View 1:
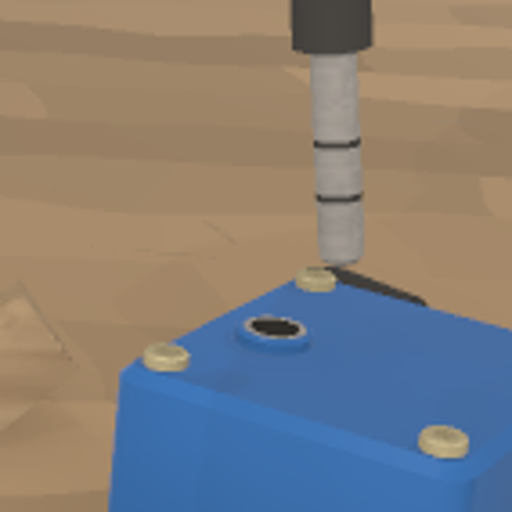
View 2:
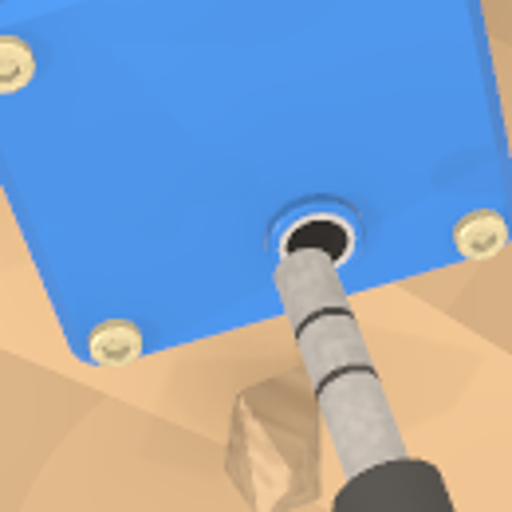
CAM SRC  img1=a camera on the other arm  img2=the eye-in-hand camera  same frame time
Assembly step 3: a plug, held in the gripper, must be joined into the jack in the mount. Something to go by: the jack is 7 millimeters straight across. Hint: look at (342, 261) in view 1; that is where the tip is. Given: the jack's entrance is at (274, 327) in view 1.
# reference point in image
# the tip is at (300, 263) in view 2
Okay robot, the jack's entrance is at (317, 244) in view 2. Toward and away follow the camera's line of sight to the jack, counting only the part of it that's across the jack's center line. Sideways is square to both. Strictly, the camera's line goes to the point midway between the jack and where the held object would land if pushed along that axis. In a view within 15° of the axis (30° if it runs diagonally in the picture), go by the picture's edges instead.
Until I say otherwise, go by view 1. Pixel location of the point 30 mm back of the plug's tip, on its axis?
(332, 46)
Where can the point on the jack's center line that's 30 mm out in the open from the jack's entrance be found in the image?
(297, 119)
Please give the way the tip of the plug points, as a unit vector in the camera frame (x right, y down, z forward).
[0.06, 0.97, 0.24]
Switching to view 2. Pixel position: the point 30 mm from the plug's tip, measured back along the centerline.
(387, 495)
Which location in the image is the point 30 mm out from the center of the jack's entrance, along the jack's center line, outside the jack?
(377, 436)
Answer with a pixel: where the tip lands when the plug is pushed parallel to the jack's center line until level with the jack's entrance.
(280, 198)
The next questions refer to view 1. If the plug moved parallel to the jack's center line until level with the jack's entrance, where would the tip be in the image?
(333, 337)
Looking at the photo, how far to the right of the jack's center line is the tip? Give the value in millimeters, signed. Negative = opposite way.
+8
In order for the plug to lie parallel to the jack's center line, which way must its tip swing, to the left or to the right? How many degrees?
Left, 9°
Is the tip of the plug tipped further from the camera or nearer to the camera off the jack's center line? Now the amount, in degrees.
Nearer, 1°
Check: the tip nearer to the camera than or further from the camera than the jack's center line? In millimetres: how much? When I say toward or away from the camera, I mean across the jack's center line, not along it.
Nearer, 1 mm
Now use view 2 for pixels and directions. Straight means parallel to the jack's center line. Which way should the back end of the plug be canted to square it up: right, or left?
It should be canted left.
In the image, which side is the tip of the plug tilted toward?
Left
